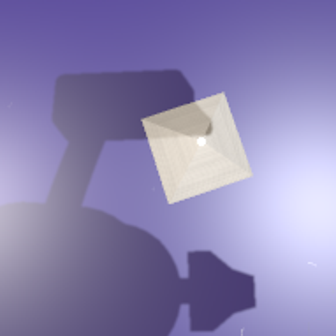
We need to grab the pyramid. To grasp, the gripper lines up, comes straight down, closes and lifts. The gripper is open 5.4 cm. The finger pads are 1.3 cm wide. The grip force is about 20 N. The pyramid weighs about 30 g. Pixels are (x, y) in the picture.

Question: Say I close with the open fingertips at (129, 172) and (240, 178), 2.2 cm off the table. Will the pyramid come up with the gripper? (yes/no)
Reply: no
